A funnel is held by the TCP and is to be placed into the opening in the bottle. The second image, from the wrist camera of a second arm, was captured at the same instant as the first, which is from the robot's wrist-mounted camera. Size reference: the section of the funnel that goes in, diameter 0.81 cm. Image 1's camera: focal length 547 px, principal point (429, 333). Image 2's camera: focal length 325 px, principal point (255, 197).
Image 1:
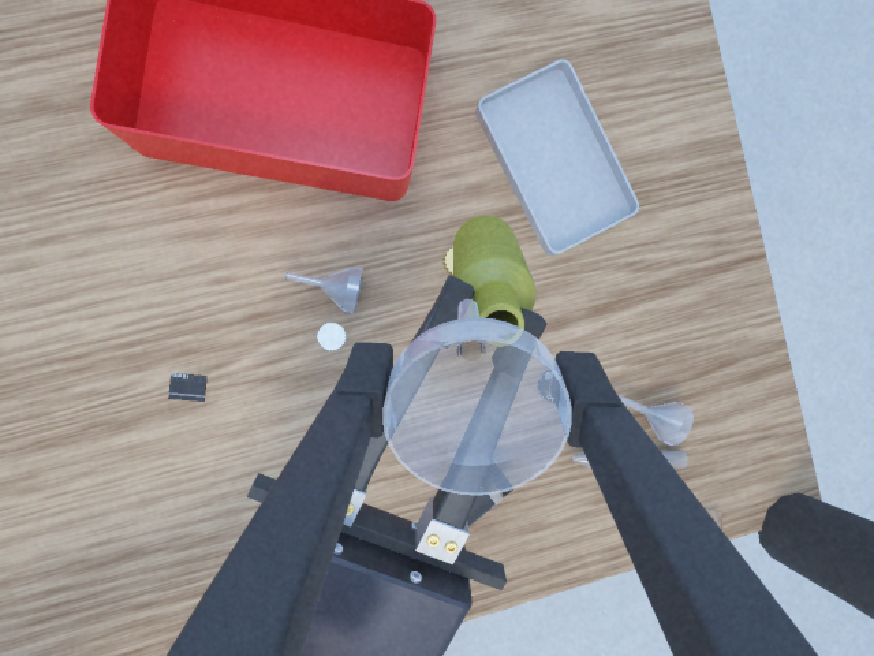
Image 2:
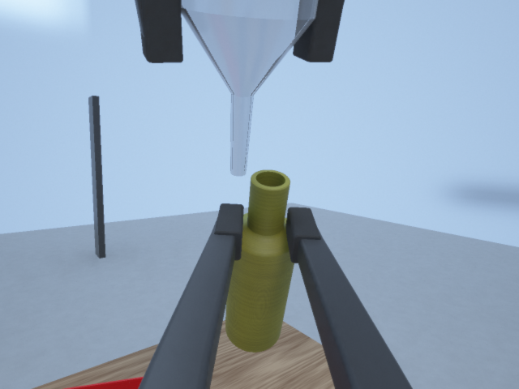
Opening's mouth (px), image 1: (500, 326)
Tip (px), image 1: (468, 307)
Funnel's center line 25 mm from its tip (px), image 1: (470, 340)
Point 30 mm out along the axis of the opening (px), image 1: (509, 368)
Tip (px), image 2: (238, 172)
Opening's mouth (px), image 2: (270, 178)
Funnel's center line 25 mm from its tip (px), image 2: (241, 111)
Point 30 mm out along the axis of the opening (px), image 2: (279, 105)
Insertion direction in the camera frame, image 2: [-0.08, 0.83, 0.55]
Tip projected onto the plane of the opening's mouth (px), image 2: (238, 174)
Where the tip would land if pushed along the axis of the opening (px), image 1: (468, 306)

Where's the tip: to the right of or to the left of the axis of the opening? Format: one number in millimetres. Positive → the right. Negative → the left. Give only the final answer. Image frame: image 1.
-10.0

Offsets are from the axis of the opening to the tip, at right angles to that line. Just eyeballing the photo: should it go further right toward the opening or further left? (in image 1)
It should go further right.

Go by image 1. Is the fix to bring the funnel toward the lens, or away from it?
Away from the lens, 8.7 mm.

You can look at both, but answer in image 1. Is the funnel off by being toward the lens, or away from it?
Toward the lens, 8.7 mm.

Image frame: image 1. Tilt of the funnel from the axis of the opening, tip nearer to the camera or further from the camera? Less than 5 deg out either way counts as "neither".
neither
